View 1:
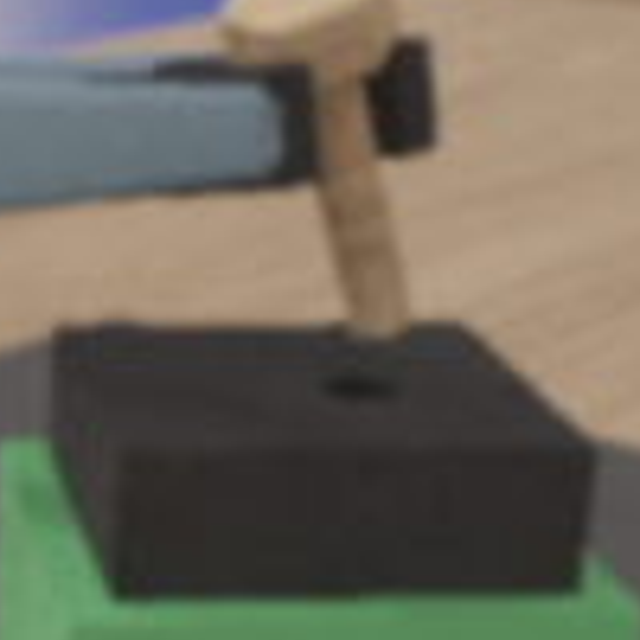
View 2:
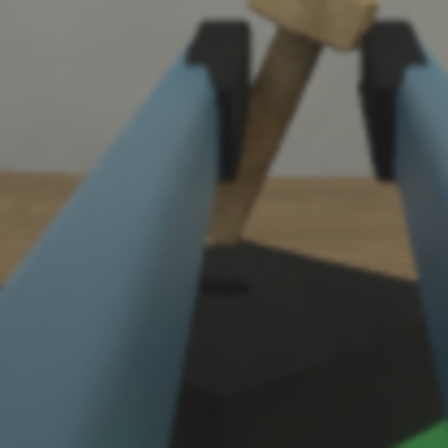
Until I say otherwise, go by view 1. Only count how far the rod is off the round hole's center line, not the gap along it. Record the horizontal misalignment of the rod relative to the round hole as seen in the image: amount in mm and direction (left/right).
1.7 mm right
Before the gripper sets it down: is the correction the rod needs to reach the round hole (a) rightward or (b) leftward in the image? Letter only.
b
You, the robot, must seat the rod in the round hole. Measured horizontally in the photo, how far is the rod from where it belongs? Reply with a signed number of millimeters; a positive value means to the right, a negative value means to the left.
+1.7 mm
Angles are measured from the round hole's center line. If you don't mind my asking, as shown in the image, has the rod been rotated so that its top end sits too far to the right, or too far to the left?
Its top end sits 16° too far to the left.
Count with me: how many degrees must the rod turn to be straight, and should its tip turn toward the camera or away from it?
18 degrees, toward the camera.
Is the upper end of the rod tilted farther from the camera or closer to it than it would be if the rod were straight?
closer
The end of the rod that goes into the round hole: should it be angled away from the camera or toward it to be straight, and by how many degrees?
Toward the camera, 18°
